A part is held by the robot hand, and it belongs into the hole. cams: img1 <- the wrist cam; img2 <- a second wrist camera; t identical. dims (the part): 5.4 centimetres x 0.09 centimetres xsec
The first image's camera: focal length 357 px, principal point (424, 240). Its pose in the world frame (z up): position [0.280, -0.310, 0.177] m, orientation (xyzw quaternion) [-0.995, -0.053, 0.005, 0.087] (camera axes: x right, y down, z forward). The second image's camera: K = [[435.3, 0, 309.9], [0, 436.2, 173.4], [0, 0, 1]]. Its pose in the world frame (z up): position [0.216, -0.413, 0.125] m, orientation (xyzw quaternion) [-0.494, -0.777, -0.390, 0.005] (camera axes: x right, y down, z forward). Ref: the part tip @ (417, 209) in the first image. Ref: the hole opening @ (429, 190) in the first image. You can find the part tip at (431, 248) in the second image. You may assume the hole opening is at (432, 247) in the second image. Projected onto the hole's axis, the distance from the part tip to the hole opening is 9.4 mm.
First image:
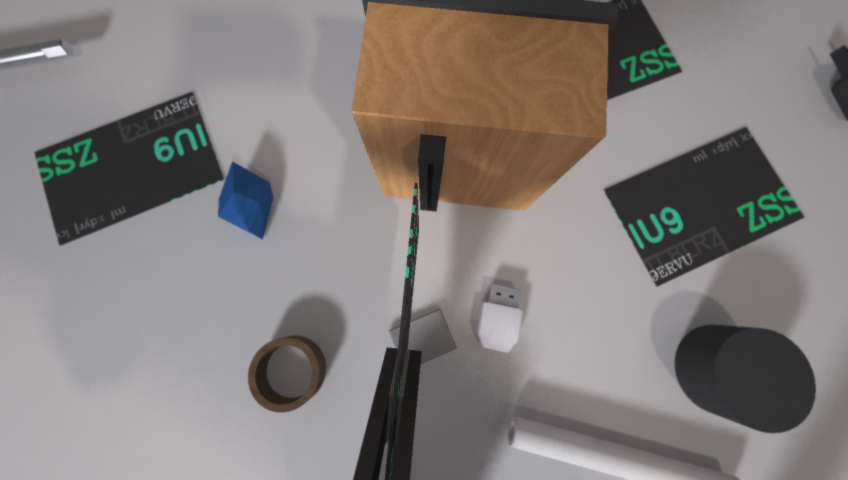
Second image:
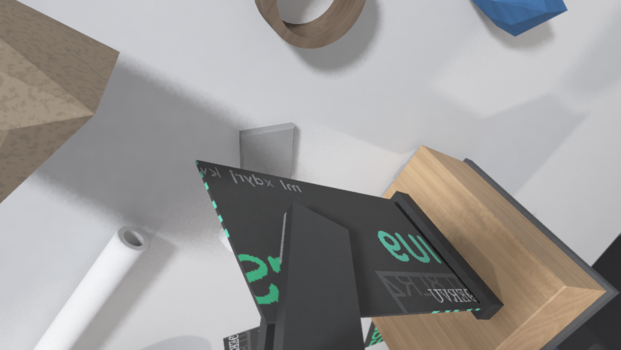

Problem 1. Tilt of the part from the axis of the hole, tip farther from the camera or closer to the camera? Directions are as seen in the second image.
Farther
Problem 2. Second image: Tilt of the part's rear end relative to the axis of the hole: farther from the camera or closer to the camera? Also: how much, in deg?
2 deg closer
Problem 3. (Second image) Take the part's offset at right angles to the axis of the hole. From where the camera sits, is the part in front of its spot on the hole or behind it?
in front
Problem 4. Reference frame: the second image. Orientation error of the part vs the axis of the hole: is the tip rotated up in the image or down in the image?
Up
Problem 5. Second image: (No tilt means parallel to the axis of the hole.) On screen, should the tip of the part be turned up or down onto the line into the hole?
down
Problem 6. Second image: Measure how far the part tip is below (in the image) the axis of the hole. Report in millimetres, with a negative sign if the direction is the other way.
+0.4
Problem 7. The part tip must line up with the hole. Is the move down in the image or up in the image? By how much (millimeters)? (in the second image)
0.4 mm up
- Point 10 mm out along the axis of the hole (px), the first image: (426, 215)
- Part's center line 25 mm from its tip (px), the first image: (410, 277)
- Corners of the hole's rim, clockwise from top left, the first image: (427, 164), (433, 164), (430, 209), (426, 208)
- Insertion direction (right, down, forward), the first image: [0.11, -0.98, 0.17]
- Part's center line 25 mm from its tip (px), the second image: (387, 244)
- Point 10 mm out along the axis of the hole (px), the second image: (416, 244)
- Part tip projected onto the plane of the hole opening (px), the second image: (446, 251)
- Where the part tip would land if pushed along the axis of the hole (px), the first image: (420, 185)
